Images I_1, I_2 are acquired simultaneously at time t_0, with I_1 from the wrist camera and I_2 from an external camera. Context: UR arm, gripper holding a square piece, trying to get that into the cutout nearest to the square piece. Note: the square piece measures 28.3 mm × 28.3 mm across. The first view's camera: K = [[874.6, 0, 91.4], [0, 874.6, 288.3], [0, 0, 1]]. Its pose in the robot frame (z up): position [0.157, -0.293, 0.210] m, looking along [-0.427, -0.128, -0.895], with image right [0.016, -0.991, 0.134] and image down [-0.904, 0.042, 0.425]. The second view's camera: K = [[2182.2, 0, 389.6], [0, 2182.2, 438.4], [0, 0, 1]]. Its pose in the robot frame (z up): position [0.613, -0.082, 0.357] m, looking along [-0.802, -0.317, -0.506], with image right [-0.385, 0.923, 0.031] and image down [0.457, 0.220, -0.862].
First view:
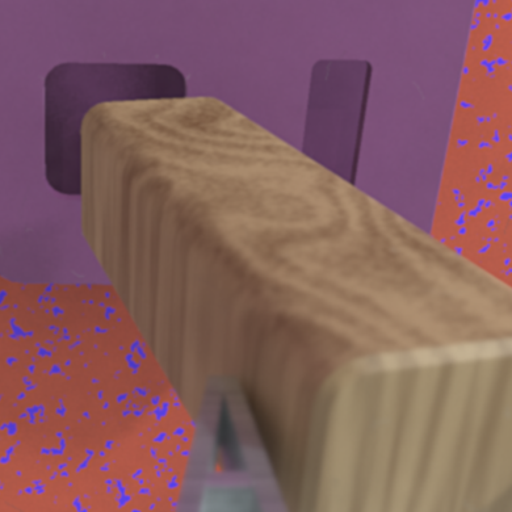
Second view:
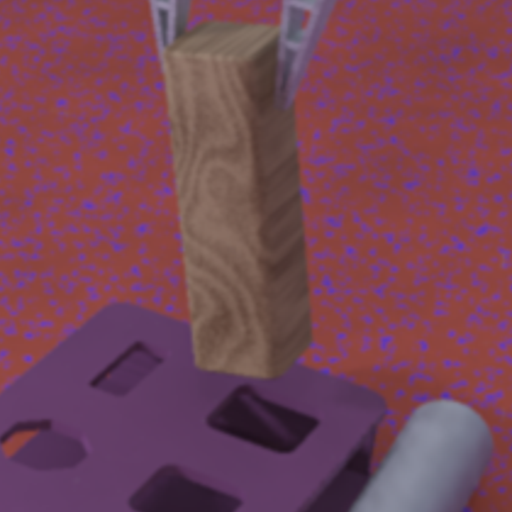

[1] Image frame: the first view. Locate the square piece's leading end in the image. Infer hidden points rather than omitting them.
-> (153, 172)

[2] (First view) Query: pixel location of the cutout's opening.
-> (114, 134)

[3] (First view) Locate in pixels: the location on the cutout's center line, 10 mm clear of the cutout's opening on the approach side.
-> (115, 148)

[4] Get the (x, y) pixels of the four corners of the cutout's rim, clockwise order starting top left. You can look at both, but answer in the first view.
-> (43, 62), (188, 64), (180, 202), (44, 199)

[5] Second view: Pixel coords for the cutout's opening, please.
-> (265, 418)

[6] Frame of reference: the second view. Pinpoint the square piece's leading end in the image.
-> (255, 355)

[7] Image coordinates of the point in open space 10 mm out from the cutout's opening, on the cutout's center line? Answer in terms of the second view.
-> (269, 389)

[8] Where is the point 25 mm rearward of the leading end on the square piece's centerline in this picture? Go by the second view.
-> (247, 277)

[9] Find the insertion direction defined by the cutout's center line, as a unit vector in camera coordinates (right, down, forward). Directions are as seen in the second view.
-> [-0.15, 0.82, 0.54]

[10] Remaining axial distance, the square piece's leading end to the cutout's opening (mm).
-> 18.0 mm

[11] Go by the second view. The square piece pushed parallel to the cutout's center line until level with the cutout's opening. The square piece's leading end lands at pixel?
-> (247, 406)

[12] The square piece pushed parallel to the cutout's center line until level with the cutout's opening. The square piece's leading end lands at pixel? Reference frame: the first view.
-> (147, 146)

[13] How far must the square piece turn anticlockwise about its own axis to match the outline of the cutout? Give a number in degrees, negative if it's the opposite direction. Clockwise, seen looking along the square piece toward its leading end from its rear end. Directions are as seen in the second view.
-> -1

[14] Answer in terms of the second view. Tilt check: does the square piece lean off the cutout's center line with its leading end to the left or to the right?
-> right

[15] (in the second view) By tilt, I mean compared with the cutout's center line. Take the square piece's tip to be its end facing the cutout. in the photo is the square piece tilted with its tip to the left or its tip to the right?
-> right

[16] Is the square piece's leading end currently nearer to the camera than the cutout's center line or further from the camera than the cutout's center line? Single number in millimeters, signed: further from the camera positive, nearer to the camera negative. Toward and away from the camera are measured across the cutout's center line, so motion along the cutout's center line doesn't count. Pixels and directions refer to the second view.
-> 4.7

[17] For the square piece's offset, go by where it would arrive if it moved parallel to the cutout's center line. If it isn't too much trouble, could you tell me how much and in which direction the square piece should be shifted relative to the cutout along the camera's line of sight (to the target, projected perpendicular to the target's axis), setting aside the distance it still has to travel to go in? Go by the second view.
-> 4.7 mm toward the camera

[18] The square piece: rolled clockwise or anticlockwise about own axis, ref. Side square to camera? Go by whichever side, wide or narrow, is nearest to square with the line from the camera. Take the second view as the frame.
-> clockwise

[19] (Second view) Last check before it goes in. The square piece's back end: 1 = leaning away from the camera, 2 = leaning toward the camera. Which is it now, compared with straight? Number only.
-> 1
